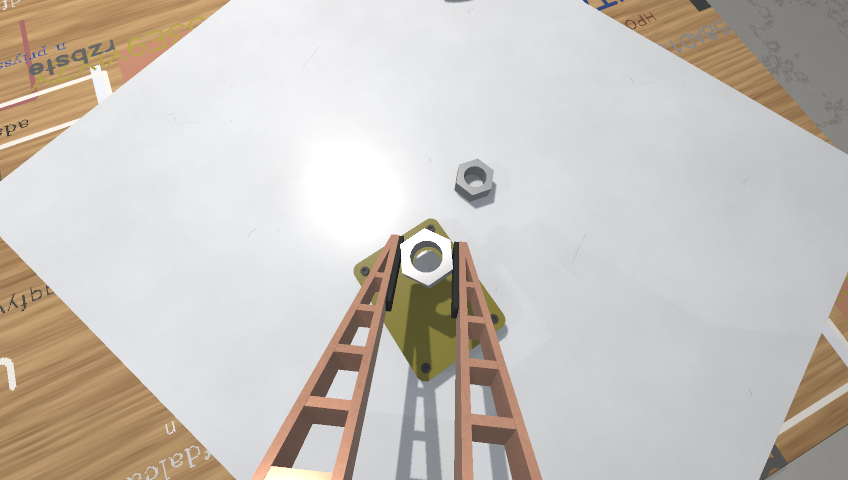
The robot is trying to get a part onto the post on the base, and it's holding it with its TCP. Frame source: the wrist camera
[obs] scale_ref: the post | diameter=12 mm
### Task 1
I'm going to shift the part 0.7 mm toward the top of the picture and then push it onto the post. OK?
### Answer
Not yet. Swing the part's upper end 5° to the right, pivoting on its bottom. Then make that move, and guide it straight on.
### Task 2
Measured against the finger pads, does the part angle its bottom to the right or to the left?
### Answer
Right
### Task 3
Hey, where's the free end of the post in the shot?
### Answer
(427, 263)
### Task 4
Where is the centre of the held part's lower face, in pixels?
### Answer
(428, 261)
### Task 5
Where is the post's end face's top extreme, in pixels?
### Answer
(427, 250)
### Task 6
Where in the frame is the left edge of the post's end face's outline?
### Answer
(414, 263)
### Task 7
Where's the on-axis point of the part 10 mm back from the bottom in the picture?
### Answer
(426, 256)
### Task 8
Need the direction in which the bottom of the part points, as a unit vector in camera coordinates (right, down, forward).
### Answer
[0.07, 0.26, 0.96]
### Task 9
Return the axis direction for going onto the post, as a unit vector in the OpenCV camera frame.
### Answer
[-0.02, 0.26, 0.97]
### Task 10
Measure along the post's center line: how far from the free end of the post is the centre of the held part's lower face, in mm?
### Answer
Unclear from nearly end-on: roughly 5 to 20 mm. A side view would settle it.
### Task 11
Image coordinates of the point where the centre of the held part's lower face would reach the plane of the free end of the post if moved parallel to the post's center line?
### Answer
(427, 264)
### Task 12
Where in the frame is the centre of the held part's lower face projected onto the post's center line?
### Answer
(428, 259)
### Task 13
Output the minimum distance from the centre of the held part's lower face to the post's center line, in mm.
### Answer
0.7 mm
